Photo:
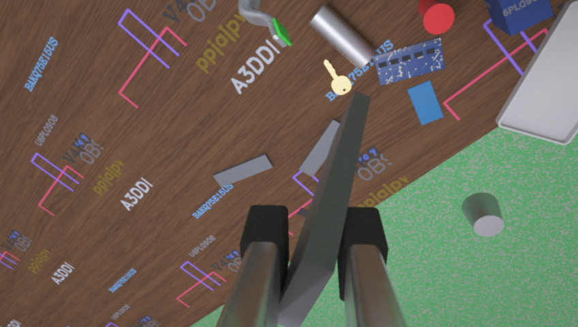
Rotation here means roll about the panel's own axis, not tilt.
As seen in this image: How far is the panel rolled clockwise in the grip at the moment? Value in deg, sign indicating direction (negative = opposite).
20

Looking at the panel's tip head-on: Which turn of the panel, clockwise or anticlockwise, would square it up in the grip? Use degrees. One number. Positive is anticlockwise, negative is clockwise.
-20
